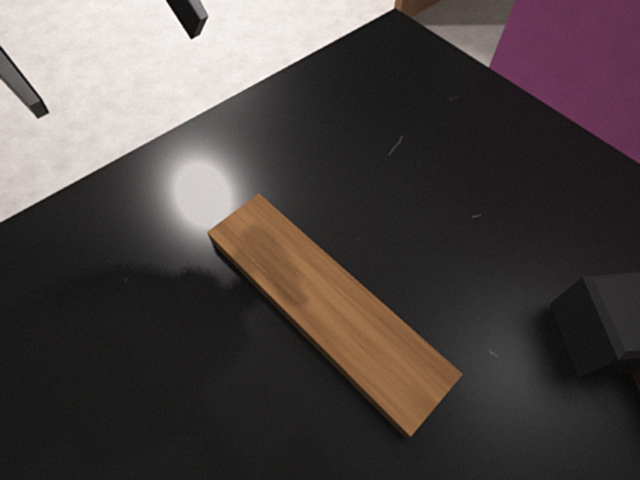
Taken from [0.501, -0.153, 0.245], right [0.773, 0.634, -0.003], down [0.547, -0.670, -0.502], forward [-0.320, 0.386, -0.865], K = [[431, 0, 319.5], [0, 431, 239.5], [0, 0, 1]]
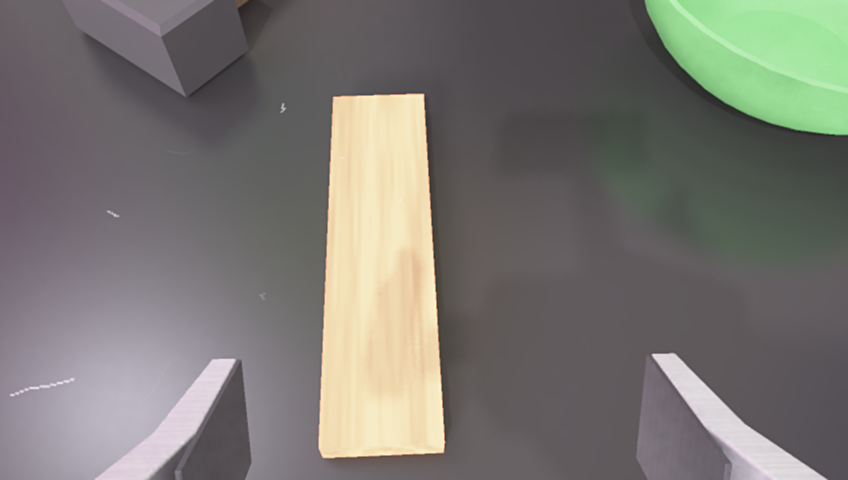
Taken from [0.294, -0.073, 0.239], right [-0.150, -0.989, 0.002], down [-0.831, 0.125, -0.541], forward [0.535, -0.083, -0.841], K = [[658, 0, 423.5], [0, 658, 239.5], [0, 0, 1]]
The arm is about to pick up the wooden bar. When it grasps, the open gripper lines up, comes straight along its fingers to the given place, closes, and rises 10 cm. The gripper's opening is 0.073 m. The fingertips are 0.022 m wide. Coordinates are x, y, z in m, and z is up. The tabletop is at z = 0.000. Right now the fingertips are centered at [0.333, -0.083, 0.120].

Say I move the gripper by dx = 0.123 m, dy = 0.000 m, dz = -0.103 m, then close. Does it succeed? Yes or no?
Yes
